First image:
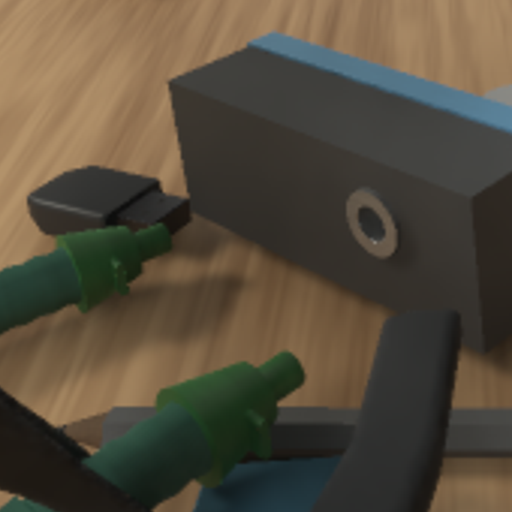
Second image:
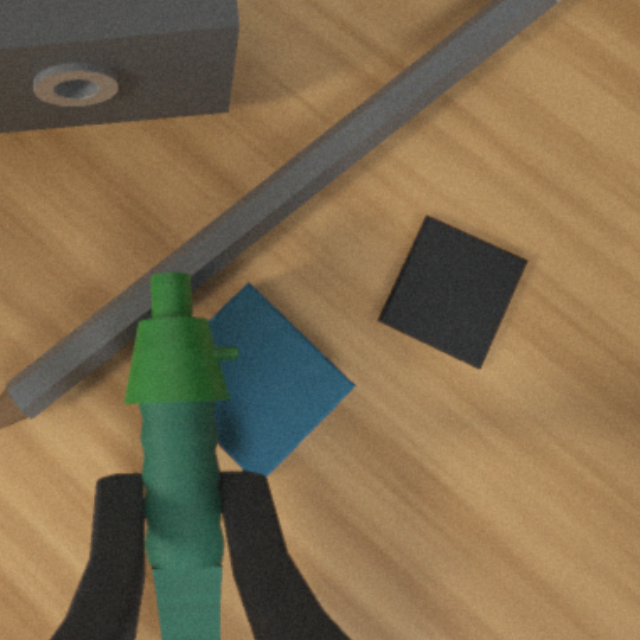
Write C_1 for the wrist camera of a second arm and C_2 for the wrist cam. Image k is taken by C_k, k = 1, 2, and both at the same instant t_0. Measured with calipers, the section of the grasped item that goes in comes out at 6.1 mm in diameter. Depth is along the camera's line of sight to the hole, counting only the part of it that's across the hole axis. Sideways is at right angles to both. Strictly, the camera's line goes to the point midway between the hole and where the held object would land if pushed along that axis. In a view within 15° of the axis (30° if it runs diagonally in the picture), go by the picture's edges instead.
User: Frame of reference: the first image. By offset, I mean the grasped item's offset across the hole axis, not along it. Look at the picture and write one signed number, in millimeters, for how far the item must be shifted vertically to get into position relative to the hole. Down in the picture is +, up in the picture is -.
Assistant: -13 mm

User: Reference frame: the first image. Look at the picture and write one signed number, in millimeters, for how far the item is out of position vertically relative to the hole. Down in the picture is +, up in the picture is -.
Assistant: +13 mm

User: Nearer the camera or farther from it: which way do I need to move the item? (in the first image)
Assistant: Farther from it.

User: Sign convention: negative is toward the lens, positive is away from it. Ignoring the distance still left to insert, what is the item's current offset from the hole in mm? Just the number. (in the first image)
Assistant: -5
